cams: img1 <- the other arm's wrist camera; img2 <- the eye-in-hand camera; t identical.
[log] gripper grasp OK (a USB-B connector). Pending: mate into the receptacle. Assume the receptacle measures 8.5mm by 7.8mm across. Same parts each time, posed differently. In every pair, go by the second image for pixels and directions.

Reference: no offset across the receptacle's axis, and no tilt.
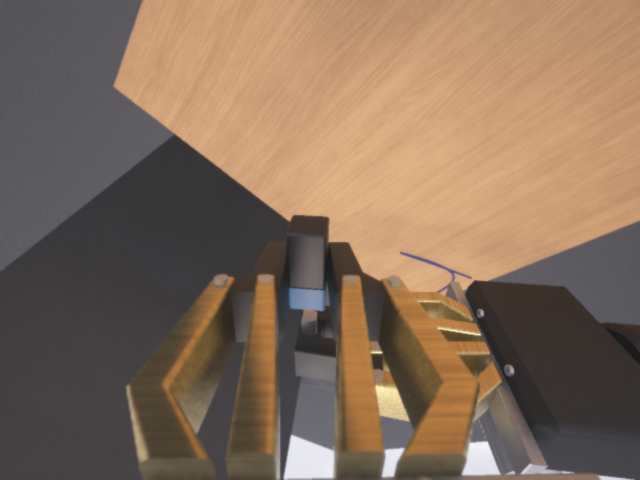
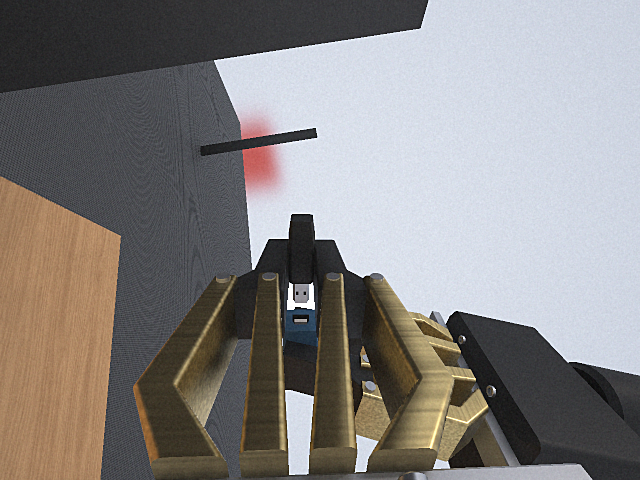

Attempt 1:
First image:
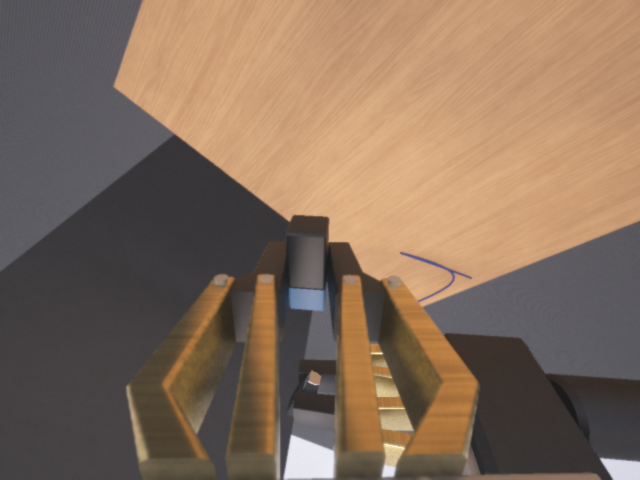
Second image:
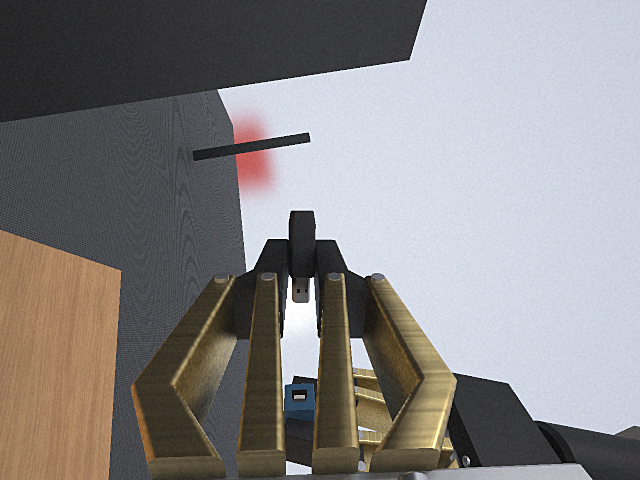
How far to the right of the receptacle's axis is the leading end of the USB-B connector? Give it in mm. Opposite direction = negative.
0.2

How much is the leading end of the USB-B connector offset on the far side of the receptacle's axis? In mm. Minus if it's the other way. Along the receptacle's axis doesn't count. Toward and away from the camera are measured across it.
-3.0

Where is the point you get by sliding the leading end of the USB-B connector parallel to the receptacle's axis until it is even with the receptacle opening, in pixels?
(299, 400)

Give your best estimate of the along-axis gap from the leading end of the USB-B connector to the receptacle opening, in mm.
67.1 mm

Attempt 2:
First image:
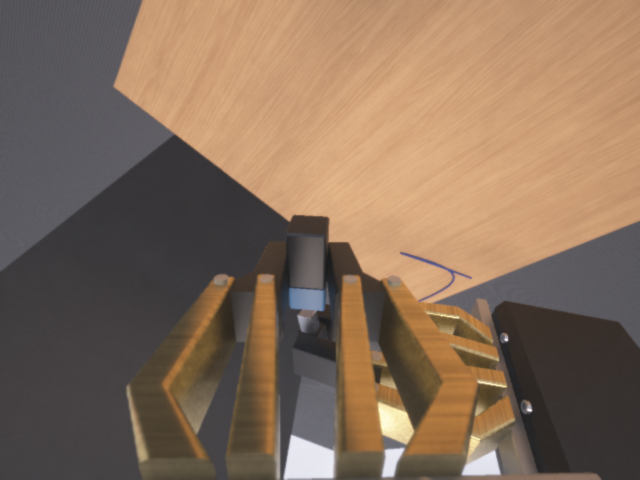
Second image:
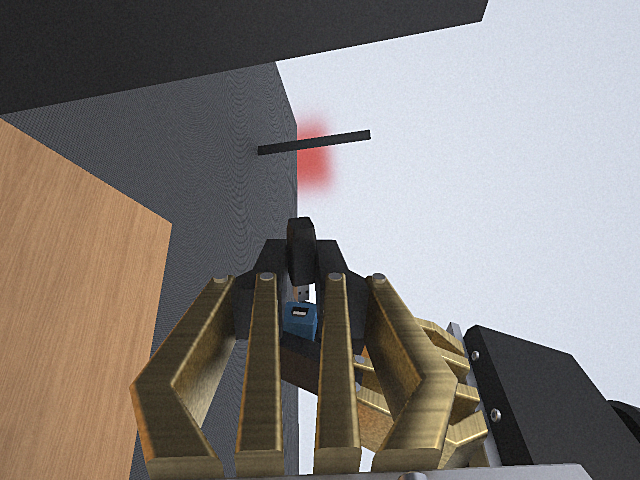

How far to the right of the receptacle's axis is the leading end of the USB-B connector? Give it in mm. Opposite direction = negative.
1.1

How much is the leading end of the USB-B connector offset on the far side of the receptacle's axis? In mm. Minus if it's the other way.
0.6

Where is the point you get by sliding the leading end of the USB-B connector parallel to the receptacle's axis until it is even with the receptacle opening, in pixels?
(301, 311)

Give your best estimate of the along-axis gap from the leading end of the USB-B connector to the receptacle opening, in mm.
9.1 mm
